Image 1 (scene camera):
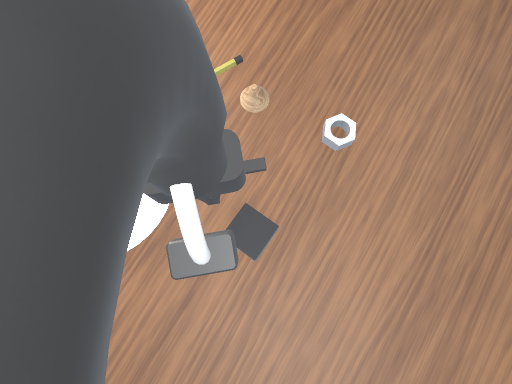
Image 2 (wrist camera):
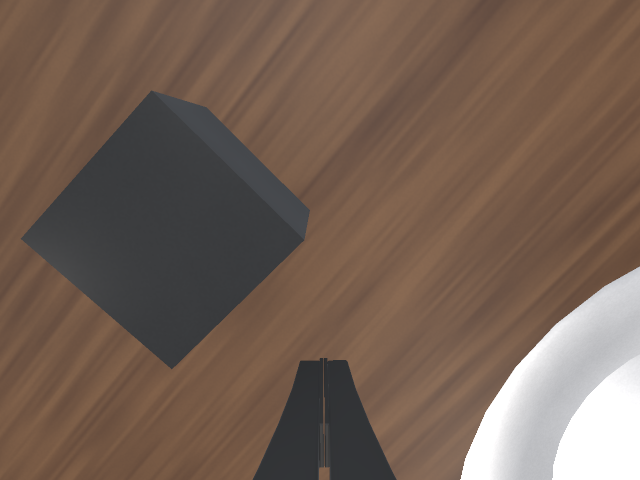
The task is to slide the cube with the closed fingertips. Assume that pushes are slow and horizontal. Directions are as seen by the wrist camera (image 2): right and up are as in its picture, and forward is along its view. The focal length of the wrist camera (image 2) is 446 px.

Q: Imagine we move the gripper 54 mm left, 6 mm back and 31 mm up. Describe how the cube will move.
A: It slides, and turns clockwise by about 45° (seen from above).

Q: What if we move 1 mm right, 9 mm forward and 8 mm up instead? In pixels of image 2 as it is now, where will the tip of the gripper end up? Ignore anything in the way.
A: [325, 342]

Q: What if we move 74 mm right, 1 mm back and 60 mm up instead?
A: [572, 175]

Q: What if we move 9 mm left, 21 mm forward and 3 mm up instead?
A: [296, 350]

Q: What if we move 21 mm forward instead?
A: [323, 356]

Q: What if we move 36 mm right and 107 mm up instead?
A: [442, 19]
